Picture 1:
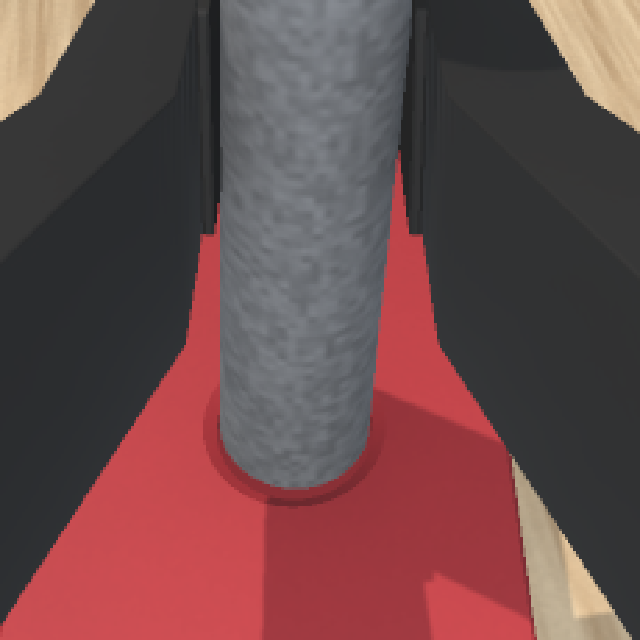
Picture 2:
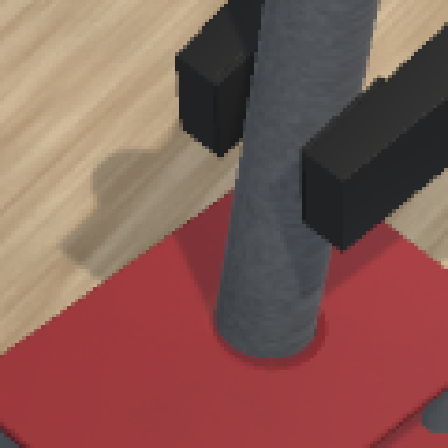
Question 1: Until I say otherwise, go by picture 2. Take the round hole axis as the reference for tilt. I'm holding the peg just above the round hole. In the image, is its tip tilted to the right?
Yes
